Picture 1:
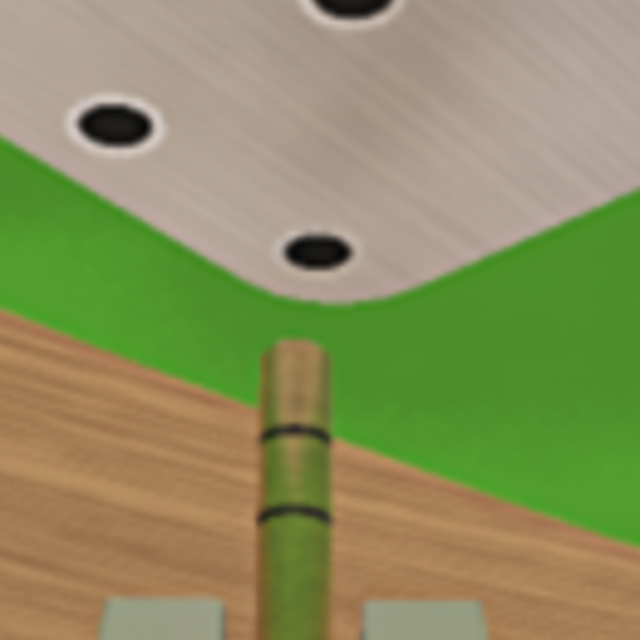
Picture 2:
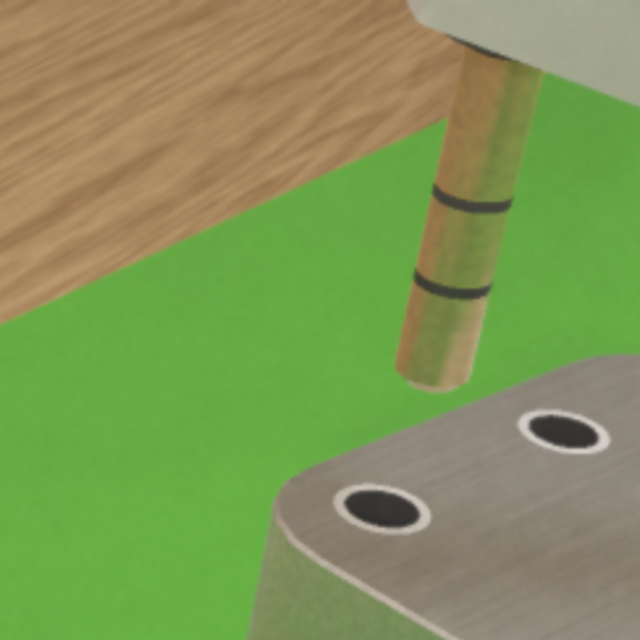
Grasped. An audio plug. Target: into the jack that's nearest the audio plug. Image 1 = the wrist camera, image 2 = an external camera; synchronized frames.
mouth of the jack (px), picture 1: [317, 252]
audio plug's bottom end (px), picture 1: [295, 350]
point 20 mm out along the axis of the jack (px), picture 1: [317, 443]
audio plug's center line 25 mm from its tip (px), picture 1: [293, 612]
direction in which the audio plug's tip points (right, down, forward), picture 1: [0.01, -0.79, 0.61]
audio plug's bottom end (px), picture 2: [429, 380]
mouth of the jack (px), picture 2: [382, 509]
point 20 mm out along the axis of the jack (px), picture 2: [429, 299]
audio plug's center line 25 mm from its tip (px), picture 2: [494, 97]
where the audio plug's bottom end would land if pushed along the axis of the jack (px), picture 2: [401, 499]
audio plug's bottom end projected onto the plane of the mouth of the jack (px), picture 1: [297, 240]
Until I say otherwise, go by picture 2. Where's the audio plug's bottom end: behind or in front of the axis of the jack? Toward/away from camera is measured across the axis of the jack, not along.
behind
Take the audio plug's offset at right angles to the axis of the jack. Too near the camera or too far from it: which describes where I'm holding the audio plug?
Too far from it.
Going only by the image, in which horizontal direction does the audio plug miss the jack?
Rightward
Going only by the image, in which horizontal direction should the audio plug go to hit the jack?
Leftward
